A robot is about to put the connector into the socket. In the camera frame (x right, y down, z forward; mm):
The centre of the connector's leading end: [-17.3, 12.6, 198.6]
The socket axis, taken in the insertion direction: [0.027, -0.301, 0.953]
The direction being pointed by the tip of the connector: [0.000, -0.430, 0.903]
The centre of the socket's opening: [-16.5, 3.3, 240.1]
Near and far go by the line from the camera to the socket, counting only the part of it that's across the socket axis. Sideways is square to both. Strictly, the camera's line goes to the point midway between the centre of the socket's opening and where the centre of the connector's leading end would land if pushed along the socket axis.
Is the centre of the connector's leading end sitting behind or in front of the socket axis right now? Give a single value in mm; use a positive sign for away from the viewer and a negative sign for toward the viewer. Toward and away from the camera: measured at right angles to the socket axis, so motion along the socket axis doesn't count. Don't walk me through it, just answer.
-4
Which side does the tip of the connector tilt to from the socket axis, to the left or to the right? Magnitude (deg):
left, 4°
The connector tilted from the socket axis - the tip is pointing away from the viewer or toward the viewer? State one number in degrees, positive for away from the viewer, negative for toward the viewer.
-7
